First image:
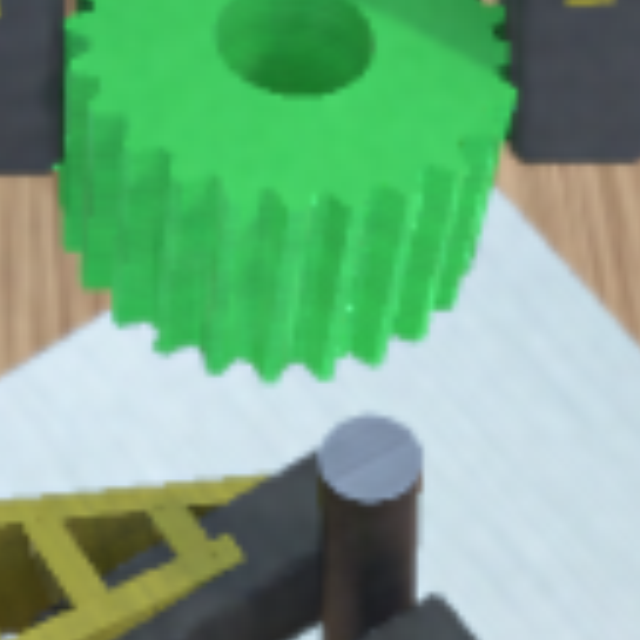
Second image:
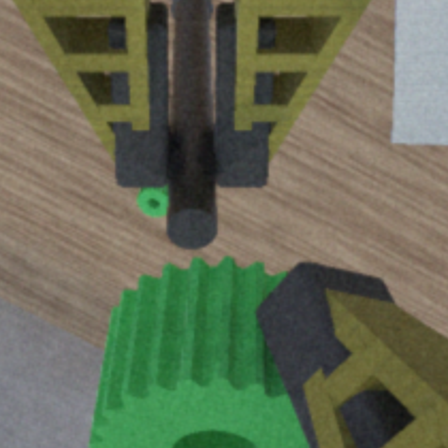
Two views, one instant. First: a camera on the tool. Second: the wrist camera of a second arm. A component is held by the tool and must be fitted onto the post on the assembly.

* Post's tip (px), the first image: (370, 457)
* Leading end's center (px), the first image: (268, 215)
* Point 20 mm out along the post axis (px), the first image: (376, 217)
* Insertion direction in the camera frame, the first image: [0.01, 0.63, 0.78]
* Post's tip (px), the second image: (192, 230)
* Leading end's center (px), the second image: (221, 335)
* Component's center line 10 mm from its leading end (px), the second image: (217, 433)
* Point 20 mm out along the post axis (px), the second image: (192, 366)
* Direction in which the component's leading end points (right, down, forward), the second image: [0.06, -0.68, 0.73]
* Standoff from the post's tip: 20.4 mm
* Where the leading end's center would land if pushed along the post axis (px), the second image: (216, 197)
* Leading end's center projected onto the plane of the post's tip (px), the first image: (276, 460)

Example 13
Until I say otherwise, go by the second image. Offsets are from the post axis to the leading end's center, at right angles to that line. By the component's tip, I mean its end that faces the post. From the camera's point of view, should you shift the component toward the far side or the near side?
The far side

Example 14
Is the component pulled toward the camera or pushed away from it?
pulled

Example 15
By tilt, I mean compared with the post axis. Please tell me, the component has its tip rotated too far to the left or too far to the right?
Too far to the right.

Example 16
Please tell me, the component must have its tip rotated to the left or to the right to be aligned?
To the left.

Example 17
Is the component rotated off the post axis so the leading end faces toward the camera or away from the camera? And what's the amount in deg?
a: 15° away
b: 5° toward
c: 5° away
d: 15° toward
b

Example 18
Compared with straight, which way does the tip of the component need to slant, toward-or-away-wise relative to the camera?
Away from the camera
